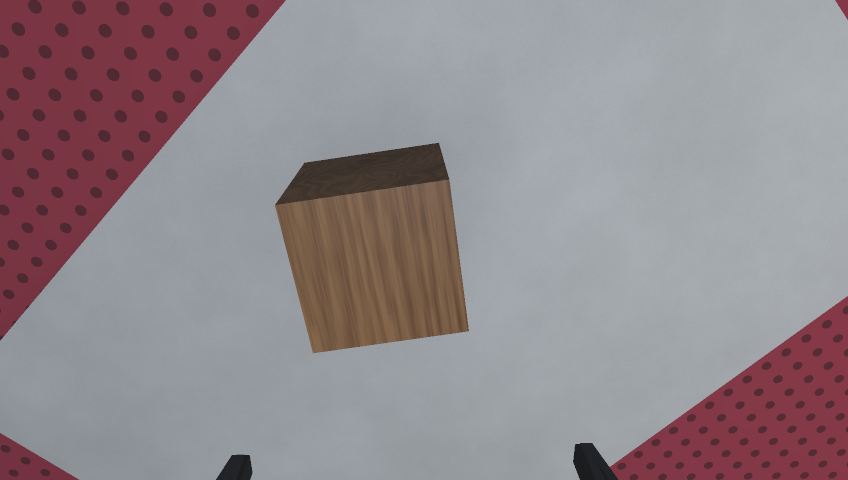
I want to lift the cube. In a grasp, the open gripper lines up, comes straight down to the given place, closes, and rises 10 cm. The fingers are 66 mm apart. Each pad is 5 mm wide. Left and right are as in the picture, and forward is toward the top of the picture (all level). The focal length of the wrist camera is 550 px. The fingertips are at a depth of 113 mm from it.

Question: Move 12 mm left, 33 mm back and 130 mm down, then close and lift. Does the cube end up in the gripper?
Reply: No

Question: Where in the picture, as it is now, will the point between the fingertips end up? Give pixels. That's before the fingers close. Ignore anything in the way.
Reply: [383, 300]

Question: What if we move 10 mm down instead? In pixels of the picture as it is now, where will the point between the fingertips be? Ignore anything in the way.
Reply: [413, 424]

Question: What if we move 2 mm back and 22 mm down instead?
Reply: [414, 396]

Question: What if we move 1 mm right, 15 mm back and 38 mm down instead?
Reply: [413, 398]

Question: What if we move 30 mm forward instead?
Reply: [412, 328]
